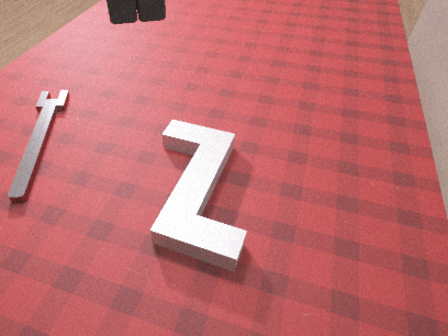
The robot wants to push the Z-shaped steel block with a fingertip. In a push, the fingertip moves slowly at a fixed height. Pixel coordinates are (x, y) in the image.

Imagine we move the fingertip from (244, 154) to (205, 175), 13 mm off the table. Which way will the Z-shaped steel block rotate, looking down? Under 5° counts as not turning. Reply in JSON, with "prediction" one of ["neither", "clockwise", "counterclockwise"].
{"prediction": "counterclockwise"}
